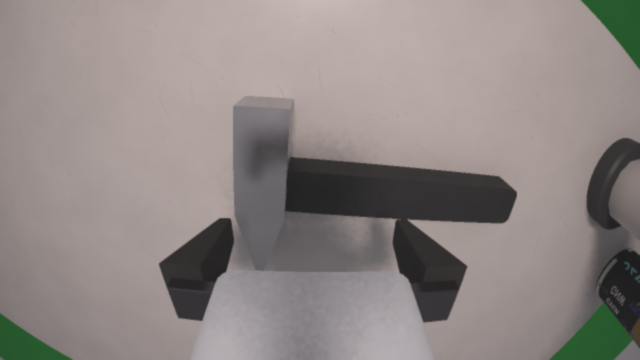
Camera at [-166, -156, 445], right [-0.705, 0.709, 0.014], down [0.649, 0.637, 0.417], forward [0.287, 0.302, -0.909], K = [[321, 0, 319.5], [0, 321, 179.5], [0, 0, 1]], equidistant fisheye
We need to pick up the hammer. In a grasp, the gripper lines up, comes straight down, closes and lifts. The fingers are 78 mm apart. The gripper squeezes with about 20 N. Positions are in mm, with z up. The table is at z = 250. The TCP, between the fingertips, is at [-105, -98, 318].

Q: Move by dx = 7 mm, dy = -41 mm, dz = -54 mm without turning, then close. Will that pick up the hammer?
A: Yes

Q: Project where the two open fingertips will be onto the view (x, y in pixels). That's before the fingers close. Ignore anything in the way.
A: [196, 147] and [322, 147]
